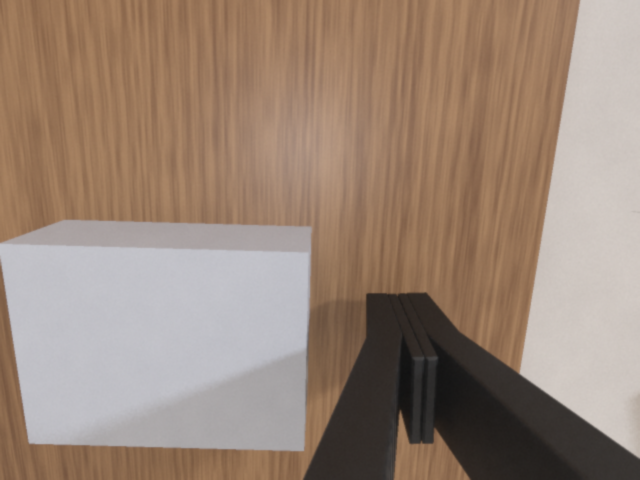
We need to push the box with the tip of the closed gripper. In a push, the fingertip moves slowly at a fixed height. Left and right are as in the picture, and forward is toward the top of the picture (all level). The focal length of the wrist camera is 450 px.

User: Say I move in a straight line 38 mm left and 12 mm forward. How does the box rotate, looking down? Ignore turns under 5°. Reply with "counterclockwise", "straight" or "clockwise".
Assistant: counterclockwise

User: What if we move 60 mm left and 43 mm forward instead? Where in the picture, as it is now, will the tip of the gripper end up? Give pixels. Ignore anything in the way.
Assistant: (169, 171)
